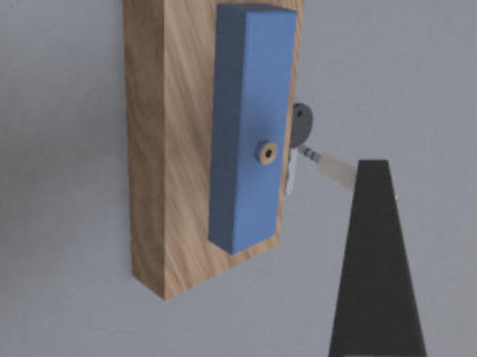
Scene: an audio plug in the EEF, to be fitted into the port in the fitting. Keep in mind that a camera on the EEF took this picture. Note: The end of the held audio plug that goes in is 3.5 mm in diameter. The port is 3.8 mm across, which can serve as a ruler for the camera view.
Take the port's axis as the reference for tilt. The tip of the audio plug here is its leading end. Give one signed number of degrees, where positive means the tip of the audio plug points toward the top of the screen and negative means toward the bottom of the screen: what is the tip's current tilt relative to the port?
6

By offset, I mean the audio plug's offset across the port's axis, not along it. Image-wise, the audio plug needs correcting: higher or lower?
Lower

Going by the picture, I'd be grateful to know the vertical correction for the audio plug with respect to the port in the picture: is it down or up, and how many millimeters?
Down, 7 mm
